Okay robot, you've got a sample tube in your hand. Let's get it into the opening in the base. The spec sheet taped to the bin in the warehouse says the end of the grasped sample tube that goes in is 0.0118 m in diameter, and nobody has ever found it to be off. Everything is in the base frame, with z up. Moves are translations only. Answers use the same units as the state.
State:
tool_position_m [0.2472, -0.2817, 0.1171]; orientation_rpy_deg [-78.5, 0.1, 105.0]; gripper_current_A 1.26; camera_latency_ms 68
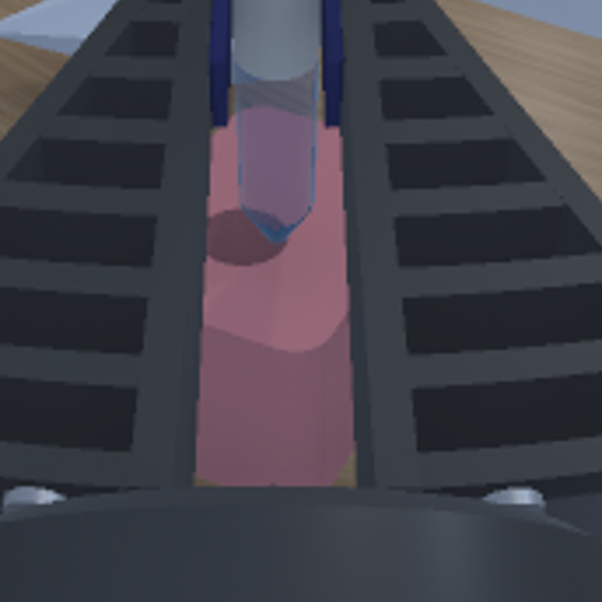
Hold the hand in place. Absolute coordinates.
[0.2472, -0.2817, 0.1171]
